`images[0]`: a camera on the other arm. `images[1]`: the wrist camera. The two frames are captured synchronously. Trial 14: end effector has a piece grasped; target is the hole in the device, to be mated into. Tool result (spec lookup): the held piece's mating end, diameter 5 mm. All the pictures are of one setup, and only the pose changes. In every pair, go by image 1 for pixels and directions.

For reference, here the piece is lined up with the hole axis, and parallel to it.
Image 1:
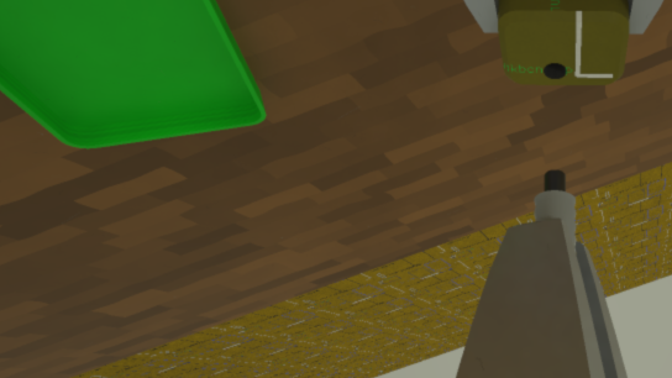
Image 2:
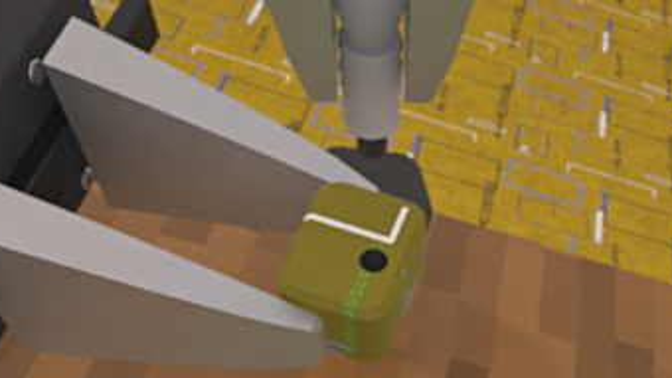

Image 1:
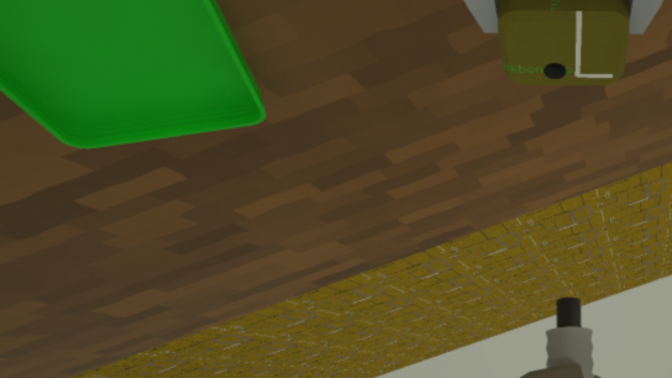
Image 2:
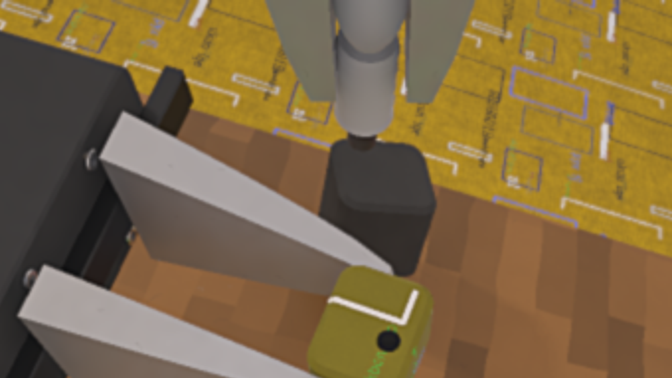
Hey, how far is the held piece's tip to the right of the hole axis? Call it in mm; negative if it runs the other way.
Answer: 2.8

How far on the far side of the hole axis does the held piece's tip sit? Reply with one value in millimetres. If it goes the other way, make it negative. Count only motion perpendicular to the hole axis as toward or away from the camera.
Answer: -6.3

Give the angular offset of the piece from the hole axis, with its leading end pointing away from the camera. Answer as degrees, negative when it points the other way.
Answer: -3

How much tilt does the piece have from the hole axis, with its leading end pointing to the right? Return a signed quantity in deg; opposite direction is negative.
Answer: -1
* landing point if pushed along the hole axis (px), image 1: (566, 52)
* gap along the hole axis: 61.2 mm

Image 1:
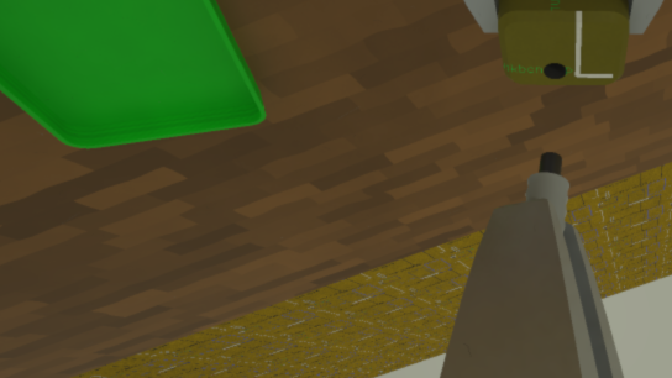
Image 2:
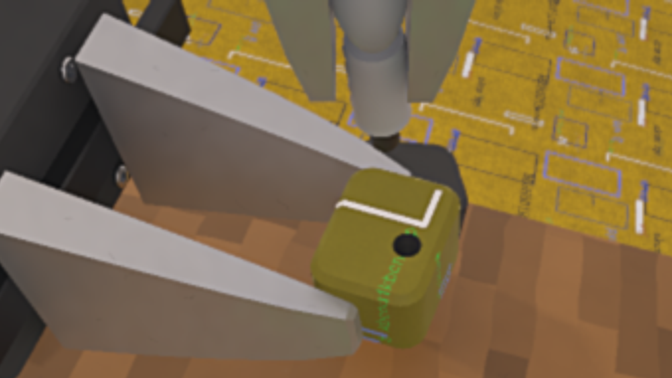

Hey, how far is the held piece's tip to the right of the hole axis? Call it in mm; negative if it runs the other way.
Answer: -0.8

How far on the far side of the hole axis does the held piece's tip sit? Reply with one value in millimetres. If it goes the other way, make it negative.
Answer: -2.9

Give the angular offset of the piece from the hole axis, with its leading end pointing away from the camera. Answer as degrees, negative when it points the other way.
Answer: 0

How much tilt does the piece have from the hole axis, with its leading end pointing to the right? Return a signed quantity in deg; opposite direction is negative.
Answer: 6
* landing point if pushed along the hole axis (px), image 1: (551, 62)
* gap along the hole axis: 26.0 mm

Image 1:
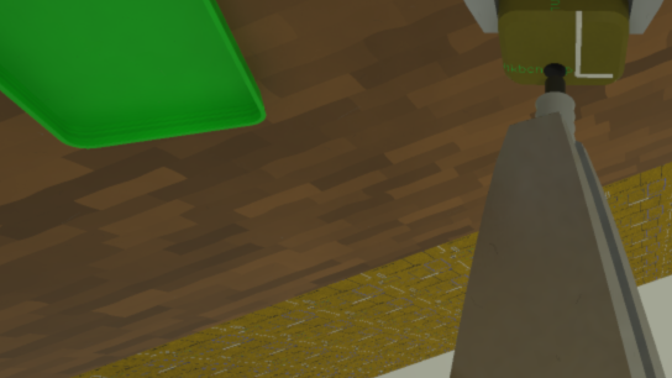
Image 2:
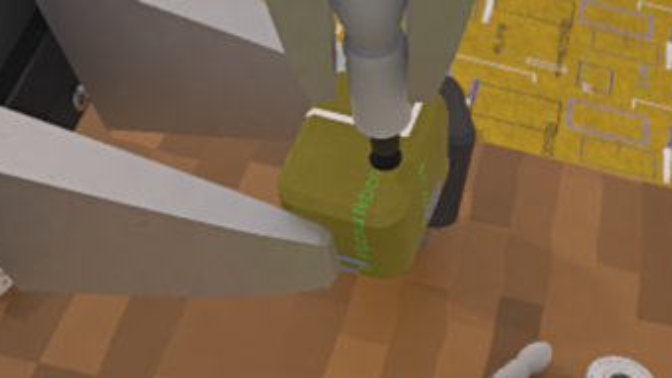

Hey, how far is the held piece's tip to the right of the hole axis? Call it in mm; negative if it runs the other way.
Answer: 0.0

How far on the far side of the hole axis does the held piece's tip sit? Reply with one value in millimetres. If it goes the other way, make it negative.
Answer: 0.2

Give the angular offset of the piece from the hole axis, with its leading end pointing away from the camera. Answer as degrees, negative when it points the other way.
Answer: 0

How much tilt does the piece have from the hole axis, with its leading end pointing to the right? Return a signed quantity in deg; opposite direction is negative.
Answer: 0
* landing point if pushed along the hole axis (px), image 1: (555, 71)
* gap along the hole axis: 3.0 mm

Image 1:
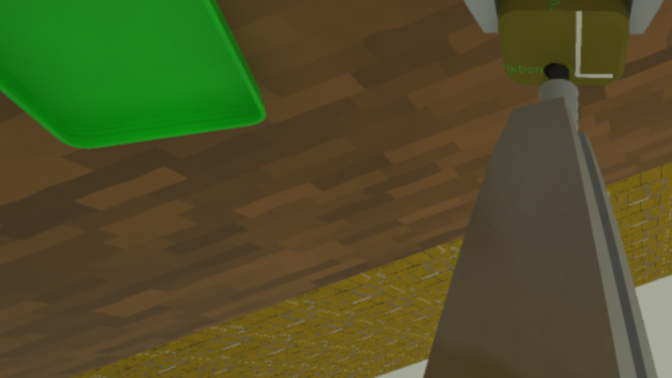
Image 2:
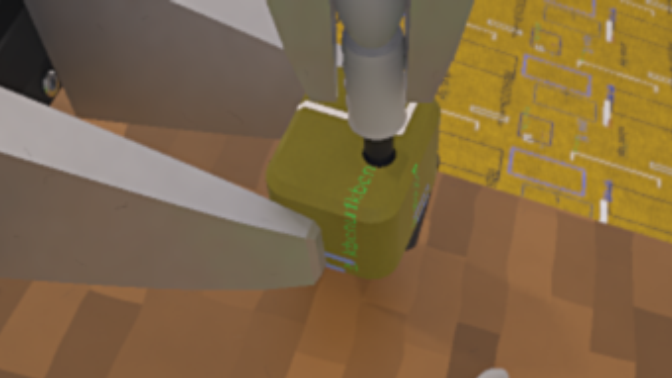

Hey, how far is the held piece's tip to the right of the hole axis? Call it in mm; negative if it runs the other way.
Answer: 1.0

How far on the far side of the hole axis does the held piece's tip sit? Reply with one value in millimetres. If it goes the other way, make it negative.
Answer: -0.4

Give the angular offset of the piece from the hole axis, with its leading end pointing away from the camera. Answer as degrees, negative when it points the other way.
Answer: 2

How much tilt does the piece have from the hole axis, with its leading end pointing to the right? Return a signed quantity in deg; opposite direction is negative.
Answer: 1
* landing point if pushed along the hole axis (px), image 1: (559, 70)
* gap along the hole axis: 0.2 mm

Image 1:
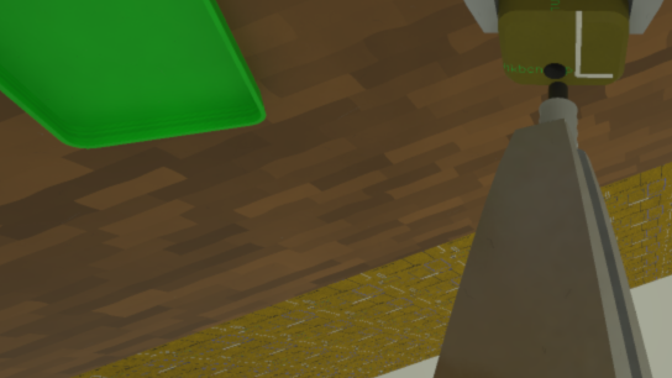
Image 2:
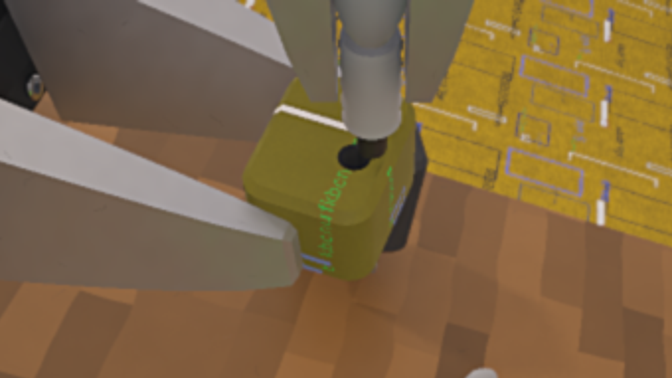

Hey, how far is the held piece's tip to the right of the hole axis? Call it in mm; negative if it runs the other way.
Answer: 0.8

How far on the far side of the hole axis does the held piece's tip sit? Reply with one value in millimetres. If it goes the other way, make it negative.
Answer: 2.9

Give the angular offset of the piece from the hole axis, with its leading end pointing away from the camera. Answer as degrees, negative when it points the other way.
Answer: 0

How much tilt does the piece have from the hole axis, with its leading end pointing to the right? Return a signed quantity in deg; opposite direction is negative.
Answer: 0
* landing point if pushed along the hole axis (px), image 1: (558, 79)
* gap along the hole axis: 2.5 mm
